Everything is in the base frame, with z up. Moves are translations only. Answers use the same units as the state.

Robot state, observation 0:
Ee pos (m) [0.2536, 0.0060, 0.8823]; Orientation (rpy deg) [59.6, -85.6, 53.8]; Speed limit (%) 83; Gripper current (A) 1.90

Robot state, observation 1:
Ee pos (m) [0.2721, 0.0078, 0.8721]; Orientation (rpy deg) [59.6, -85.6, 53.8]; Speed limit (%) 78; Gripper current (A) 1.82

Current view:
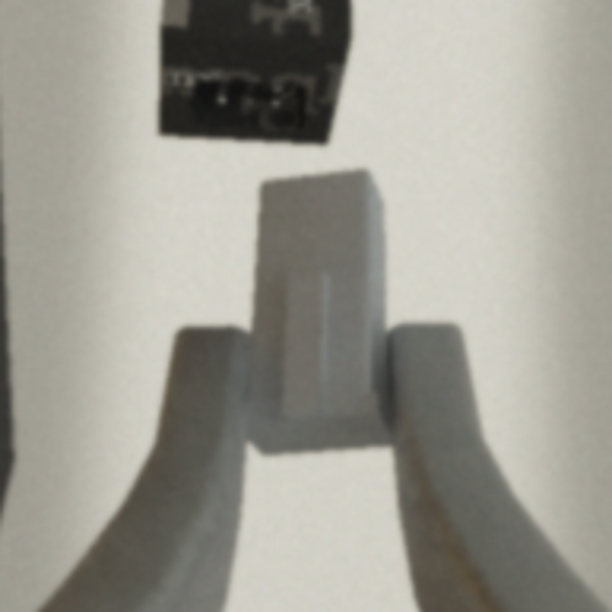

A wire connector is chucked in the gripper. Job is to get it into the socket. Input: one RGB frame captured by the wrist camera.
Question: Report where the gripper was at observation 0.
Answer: [0.2536, 0.0060, 0.8823]

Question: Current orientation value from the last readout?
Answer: [59.6, -85.6, 53.8]

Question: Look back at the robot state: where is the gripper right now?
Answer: [0.2721, 0.0078, 0.8721]
